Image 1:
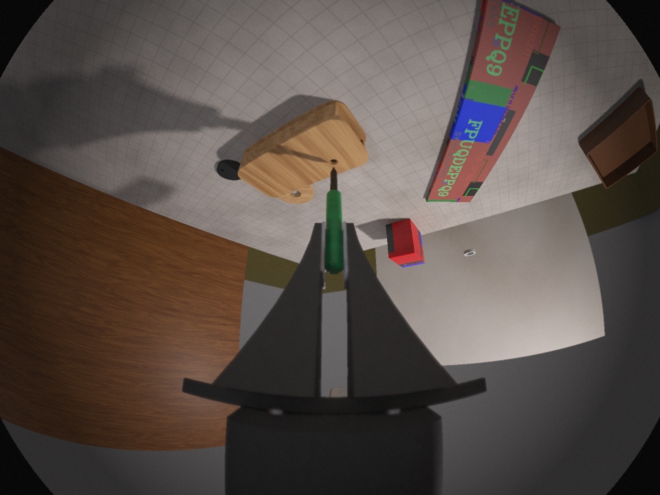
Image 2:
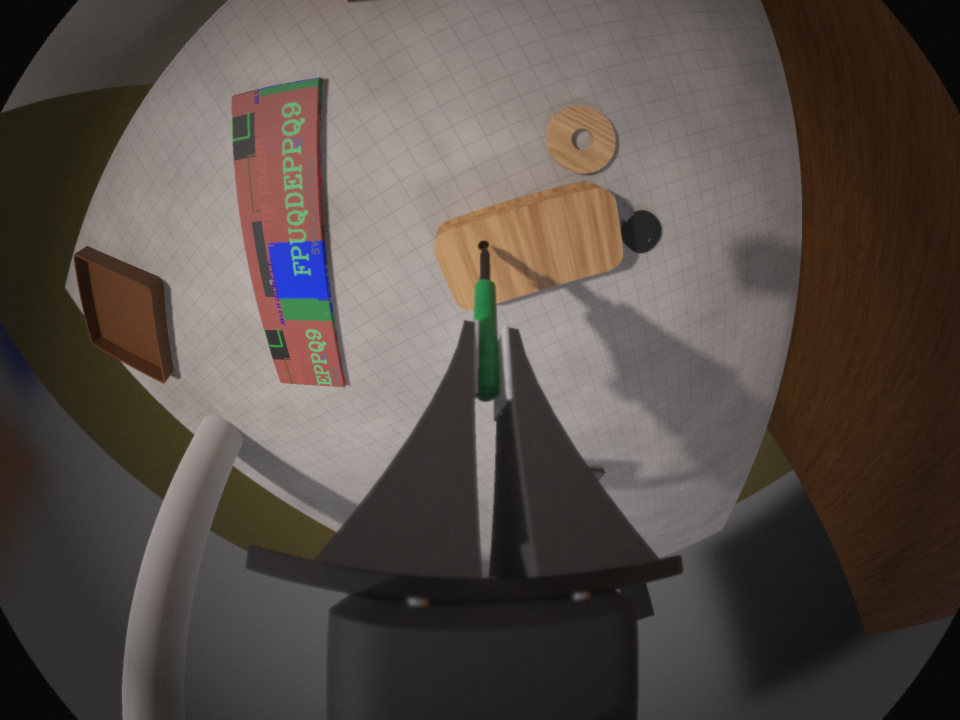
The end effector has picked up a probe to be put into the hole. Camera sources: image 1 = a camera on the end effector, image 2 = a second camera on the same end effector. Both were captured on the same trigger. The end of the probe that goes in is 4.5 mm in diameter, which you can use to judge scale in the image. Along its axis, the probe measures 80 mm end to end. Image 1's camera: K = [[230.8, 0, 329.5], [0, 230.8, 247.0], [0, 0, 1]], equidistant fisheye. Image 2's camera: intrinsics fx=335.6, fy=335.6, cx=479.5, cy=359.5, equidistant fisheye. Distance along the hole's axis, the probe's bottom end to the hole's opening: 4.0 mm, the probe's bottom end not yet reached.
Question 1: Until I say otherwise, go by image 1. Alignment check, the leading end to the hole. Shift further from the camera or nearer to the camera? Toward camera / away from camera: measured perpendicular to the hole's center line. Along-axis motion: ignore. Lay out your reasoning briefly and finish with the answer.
Image 1: leading end at x=333, y=167, hole at x=333, y=161
Image 2: leading end at x=484, y=246, hole at x=483, y=245
Let g be the gap along the axis, d the offset away from image 1's camera, and s the offset to the right in image 1
s ≈ 0.0 mm
In image 1 it looks 3.6 mm out along the axis: 0.74 g + 0.68 d = 3.6
In image 2 it looks 0.4 mm out along the axis: 0.33 g - 0.85 d - 0.4 s = 0.4
Solving: g = 3.9 mm, d = 1.0 mm
Answer: nearer
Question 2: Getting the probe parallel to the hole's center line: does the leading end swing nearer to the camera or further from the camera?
nearer
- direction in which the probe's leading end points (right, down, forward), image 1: [0.01, -0.80, 0.60]
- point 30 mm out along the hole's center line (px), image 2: x=489, y=270
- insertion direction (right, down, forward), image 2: [-0.06, -0.62, 0.78]
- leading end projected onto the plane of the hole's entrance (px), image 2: x=484, y=243
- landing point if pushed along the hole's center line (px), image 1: x=333, y=163
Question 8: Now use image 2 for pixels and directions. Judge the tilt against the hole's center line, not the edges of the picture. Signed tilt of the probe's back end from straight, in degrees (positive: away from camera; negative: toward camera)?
+14°
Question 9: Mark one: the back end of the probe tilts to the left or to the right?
left
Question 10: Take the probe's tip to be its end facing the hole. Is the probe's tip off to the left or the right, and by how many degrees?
The right, 7°
